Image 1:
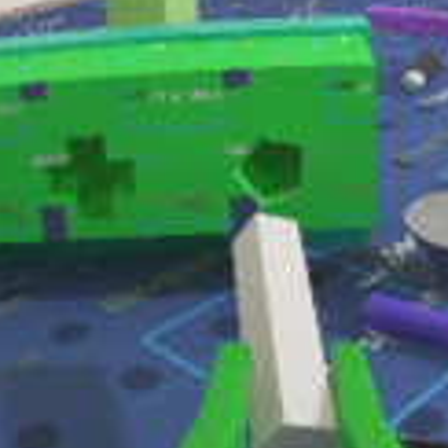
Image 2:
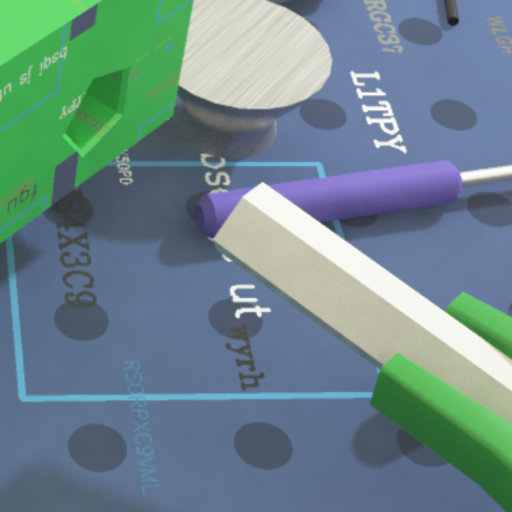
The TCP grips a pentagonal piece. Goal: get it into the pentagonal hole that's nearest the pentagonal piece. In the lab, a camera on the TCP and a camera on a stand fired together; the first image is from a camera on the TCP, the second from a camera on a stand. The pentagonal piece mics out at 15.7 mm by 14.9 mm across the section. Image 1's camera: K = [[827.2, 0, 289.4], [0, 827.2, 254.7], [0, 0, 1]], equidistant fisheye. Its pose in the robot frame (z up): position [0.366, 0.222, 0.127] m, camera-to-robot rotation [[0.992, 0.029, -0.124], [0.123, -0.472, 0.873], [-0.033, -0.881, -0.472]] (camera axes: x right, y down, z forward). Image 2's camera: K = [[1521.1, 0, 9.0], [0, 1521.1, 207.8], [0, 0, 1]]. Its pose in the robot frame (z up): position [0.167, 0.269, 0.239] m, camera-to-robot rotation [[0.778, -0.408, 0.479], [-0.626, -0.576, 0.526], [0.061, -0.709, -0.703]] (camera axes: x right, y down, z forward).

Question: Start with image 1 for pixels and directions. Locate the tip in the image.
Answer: (267, 240)

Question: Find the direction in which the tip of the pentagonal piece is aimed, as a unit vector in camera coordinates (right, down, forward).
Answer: [-0.11, -0.61, 0.78]

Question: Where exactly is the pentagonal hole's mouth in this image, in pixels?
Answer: (272, 171)

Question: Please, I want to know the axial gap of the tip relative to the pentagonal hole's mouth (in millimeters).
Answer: 35.7 mm

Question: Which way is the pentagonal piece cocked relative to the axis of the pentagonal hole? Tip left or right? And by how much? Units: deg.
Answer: left, 4.7 degrees

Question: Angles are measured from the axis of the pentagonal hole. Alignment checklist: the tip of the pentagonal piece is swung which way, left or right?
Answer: left

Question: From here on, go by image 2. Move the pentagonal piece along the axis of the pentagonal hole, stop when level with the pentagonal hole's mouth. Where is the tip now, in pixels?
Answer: (92, 125)

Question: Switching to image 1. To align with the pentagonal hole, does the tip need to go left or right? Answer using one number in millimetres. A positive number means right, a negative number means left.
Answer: 1.5

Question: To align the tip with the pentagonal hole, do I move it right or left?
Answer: right

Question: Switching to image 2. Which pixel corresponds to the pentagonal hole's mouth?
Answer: (98, 111)

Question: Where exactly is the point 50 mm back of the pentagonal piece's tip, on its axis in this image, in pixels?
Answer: (460, 379)

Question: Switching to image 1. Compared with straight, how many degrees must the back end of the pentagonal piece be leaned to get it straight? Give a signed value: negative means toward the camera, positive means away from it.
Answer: -9.7°

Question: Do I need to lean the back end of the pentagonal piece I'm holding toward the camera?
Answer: Yes.

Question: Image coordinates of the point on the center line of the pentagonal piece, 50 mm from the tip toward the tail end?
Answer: (291, 398)

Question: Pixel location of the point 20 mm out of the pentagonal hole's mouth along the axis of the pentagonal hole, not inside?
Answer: (273, 201)

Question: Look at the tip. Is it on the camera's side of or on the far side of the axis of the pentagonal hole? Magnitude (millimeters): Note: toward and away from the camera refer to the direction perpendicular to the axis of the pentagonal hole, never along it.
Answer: far side, 2.7 mm

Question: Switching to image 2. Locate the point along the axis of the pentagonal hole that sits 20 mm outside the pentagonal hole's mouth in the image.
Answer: (177, 161)

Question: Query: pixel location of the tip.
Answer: (236, 216)

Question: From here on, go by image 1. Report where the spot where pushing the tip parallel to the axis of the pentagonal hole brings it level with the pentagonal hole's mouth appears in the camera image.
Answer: (267, 180)

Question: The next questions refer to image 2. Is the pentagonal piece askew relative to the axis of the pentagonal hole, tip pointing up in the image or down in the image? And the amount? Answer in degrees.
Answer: up, 3.5 degrees

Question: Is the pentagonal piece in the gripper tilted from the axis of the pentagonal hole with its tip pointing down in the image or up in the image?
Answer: up

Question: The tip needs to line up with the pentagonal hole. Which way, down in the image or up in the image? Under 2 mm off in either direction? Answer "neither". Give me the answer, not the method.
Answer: up

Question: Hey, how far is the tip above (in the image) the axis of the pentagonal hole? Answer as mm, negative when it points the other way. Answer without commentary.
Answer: -3.0
